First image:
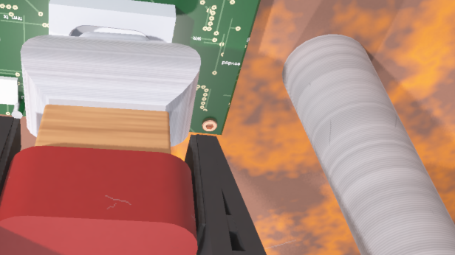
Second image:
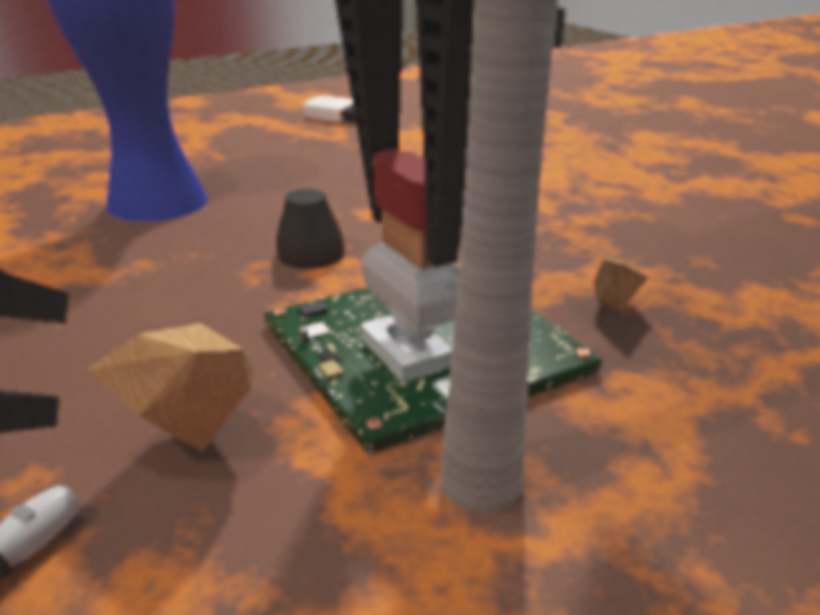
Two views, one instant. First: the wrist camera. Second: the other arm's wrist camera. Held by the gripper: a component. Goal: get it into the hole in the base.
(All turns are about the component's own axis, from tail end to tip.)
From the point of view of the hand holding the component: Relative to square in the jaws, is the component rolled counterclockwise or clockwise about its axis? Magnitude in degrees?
3° counterclockwise
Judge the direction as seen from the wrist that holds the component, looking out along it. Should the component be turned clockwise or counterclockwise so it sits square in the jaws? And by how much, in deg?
3° clockwise
